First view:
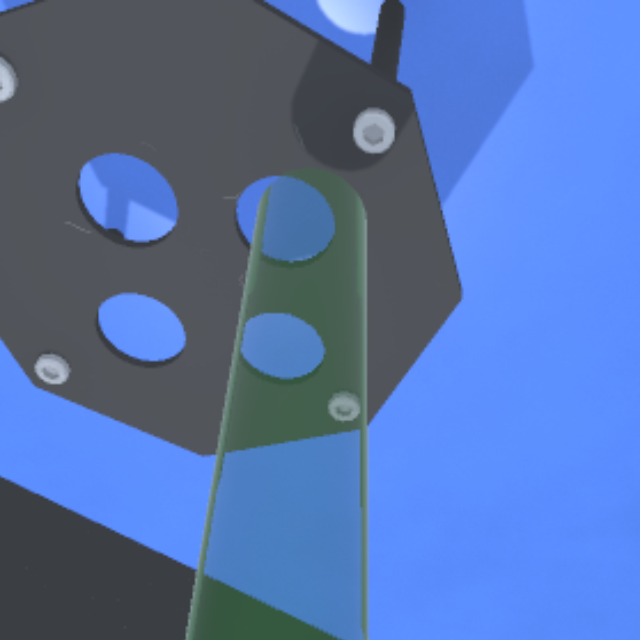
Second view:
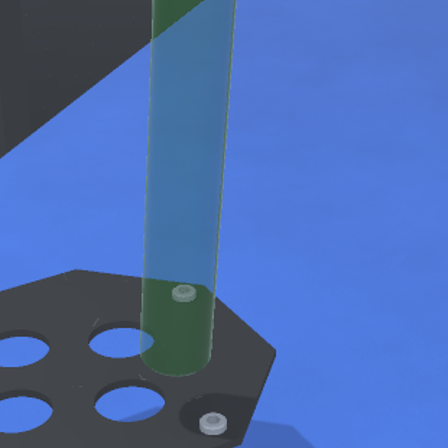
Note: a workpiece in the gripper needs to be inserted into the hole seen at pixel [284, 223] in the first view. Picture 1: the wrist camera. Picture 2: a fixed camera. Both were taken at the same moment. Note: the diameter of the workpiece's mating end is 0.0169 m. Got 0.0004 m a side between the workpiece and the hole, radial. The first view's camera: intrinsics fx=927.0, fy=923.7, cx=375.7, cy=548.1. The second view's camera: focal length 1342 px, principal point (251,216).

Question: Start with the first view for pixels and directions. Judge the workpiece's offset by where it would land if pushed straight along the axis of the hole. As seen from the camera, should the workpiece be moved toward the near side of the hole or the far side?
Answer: far
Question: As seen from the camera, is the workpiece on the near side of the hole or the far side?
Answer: near
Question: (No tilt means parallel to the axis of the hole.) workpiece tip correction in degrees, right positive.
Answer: 4
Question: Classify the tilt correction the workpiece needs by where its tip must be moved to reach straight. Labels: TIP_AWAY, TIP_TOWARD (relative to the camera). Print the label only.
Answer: TIP_TOWARD
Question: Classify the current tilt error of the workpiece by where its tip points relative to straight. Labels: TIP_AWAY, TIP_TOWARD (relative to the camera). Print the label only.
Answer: TIP_AWAY
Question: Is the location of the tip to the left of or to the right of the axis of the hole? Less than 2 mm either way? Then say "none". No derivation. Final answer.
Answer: right
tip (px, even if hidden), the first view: (312,218)
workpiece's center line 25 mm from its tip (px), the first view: (305,305)
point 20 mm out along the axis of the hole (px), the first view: (268,289)
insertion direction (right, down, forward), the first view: [0.07, -0.76, 0.65]
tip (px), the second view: (175,356)
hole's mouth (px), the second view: (129,400)
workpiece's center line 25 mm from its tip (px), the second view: (179,269)
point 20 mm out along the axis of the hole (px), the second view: (126,331)
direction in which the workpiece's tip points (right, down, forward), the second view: [-0.07, 0.85, 0.53]
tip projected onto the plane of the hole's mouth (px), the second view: (176,410)
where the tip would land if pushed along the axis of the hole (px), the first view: (322,169)
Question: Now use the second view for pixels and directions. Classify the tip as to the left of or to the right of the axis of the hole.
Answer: right
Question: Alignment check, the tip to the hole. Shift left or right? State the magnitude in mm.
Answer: 11 mm left
